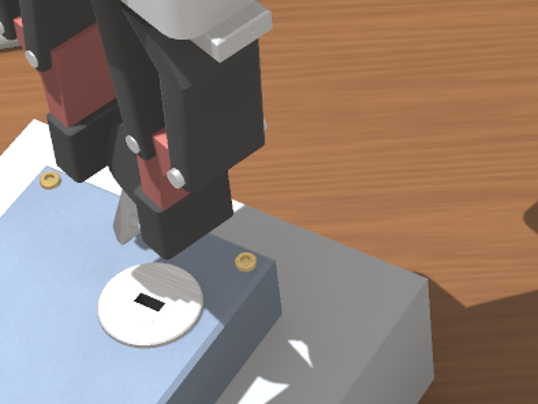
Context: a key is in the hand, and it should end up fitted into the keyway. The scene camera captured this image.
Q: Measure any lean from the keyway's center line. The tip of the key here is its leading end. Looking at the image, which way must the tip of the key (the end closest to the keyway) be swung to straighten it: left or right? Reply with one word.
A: right
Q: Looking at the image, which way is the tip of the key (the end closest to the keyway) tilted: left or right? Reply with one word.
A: left
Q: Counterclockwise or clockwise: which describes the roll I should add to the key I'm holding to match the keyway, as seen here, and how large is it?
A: Counterclockwise, 18°.
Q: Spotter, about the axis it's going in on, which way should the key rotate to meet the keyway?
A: Counterclockwise
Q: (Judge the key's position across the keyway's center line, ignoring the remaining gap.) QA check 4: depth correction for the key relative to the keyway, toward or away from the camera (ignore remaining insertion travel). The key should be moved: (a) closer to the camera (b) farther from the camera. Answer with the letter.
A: a
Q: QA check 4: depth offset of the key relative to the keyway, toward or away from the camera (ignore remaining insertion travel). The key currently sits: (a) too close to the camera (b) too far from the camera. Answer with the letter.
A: b
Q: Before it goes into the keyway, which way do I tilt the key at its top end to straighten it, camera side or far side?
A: Far side
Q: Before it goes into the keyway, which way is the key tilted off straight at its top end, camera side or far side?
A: Camera side
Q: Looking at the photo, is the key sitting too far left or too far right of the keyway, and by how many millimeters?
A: Too far left, 4 mm
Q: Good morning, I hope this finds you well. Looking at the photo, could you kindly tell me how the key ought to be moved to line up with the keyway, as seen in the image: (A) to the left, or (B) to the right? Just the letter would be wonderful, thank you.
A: B
